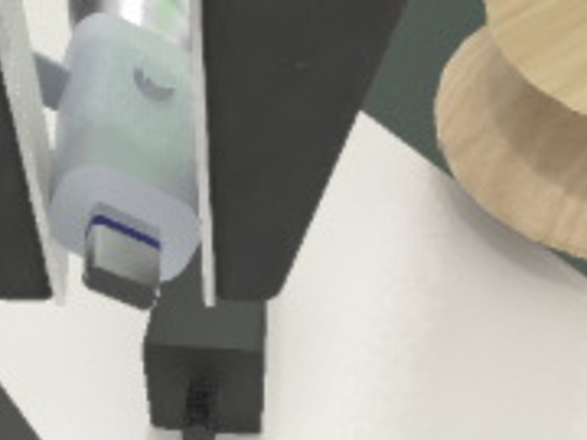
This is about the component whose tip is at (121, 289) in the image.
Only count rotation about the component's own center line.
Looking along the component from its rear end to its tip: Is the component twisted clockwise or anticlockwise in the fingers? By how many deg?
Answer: Anticlockwise, 29 deg
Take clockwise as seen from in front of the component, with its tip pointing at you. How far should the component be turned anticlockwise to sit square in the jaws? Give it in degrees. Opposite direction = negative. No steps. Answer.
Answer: +29
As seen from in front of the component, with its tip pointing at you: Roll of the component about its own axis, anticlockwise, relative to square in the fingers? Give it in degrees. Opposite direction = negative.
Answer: -29
